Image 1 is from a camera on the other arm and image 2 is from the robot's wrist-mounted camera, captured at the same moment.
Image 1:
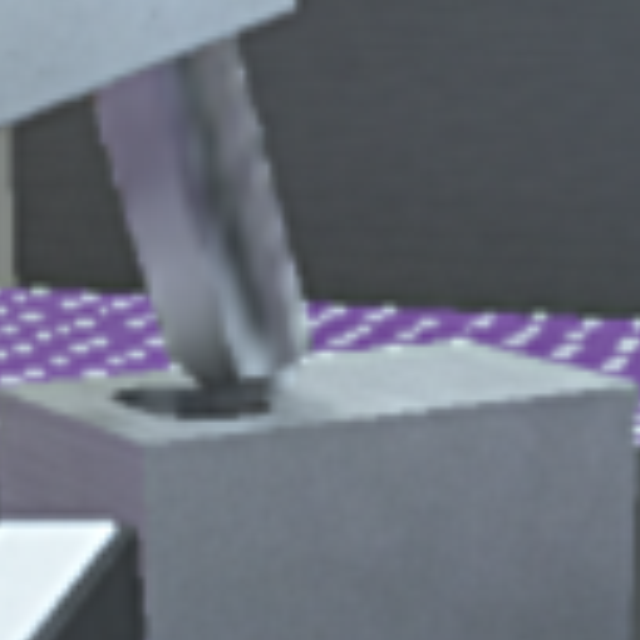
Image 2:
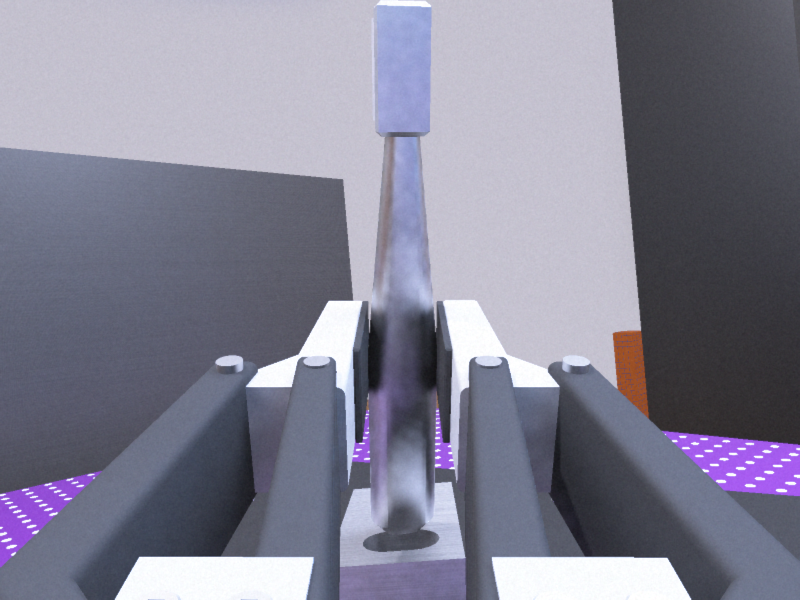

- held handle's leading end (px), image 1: [249, 384]
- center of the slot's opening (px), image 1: [191, 401]
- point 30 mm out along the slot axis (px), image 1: [186, 99]
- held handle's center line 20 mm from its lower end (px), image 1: [199, 203]
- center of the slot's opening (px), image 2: [401, 540]
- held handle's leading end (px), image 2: [402, 526]
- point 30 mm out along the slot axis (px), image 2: [391, 422]
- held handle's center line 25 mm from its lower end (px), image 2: [402, 443]
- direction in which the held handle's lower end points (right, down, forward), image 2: [0.00, 0.95, 0.31]
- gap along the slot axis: 1.2 mm
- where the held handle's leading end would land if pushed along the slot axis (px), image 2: [403, 530]
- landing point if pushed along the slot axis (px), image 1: [249, 396]
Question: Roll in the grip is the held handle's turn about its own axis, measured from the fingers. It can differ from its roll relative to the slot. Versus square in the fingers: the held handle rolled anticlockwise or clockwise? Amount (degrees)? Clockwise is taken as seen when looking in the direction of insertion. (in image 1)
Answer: anticlockwise, 12°
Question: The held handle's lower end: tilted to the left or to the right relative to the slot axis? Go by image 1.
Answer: right
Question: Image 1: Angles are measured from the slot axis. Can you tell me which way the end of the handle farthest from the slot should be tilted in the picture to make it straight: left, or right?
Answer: Right
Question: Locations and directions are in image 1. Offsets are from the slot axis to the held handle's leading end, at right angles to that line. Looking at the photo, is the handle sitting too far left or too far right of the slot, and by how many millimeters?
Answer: Too far right, 5.8 mm
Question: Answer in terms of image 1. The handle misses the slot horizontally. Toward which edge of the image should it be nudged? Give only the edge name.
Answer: left
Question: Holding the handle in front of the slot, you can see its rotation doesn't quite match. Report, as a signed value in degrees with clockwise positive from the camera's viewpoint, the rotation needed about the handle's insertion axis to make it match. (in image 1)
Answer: +13 degrees
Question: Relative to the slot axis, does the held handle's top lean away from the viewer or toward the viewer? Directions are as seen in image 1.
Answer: toward
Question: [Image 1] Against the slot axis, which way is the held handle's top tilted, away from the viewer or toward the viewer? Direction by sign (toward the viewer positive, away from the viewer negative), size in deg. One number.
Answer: 14
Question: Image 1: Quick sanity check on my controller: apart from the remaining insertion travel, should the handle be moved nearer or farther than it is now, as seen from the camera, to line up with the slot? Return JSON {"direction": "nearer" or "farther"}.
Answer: {"direction": "nearer"}
